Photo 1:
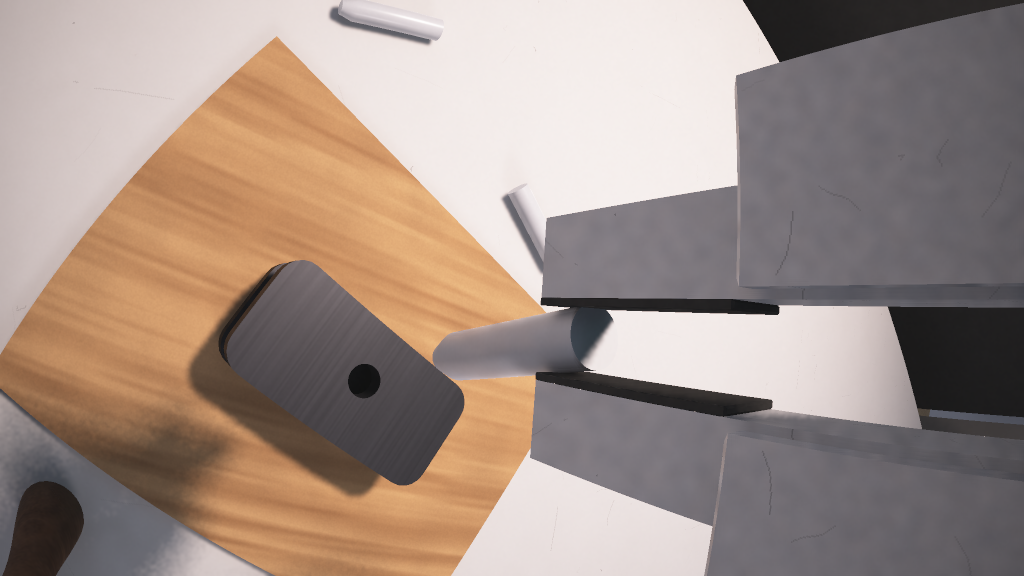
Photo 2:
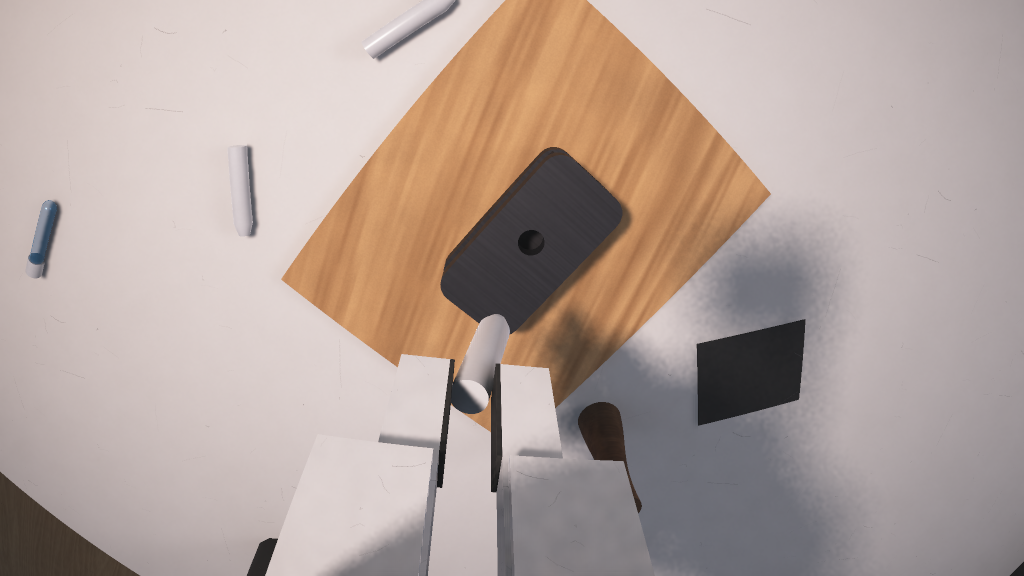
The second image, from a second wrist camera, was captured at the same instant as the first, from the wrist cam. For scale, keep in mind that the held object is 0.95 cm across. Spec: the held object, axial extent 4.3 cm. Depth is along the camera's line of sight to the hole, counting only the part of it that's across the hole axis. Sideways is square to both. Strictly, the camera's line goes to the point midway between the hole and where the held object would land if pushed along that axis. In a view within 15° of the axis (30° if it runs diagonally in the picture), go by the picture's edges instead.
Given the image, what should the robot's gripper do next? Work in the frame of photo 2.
Swing the held object's tail end 9° to the right and 2° further from the camera, pivoting on its tip. Move the held object 0.0151 m to the right and 0.0037 m nearer to the camera. Then slide it straight in.
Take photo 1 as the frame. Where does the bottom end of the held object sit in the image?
(444, 357)
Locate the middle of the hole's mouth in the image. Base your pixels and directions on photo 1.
(364, 381)
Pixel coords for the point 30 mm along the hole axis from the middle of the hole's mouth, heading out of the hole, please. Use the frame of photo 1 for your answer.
(405, 397)
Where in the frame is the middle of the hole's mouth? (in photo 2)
(531, 242)
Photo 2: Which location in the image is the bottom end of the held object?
(496, 322)
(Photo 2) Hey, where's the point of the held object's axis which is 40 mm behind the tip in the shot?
(470, 391)
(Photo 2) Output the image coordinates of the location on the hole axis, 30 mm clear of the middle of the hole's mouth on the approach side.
(537, 268)
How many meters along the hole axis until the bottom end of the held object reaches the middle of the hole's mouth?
0.0626 m
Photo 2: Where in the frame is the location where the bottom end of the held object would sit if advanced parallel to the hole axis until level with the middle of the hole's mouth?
(495, 256)
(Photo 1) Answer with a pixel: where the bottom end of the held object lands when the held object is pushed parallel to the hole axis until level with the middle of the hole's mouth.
(345, 335)
